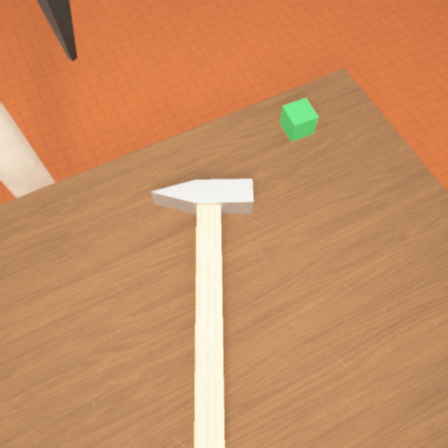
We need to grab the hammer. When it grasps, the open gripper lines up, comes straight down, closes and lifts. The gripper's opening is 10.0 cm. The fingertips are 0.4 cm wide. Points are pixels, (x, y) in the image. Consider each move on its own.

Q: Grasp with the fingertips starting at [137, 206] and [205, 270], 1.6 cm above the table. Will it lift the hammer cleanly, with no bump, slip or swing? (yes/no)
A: no

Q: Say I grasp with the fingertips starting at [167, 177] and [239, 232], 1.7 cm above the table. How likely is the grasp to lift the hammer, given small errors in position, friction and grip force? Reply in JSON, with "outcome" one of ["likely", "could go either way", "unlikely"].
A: {"outcome": "unlikely"}
